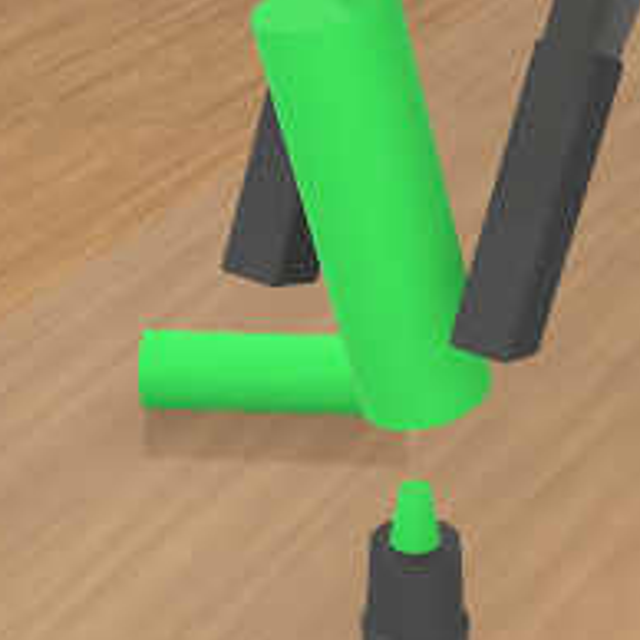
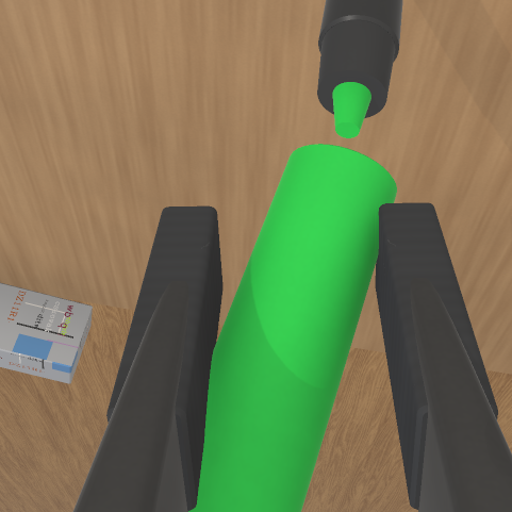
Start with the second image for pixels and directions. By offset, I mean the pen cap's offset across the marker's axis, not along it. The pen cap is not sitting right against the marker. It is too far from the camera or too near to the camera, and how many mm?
Too near to the camera, by 3 mm.

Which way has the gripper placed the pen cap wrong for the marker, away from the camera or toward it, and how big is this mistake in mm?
Toward the camera, 3 mm.

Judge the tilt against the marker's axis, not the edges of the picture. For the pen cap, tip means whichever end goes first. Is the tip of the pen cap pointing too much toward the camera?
Yes

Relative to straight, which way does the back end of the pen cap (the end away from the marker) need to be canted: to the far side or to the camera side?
Camera side

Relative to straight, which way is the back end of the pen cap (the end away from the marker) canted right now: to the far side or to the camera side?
Far side

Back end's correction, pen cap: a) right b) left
a
